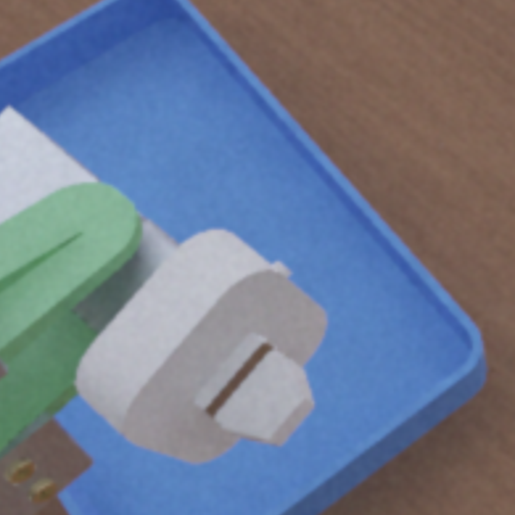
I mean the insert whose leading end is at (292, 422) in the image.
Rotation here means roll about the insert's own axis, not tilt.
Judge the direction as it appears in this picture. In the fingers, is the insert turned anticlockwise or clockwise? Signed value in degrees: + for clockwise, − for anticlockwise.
-18
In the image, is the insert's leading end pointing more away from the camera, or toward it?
toward
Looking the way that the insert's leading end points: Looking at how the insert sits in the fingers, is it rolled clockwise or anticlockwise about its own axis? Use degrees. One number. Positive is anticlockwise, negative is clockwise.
-18
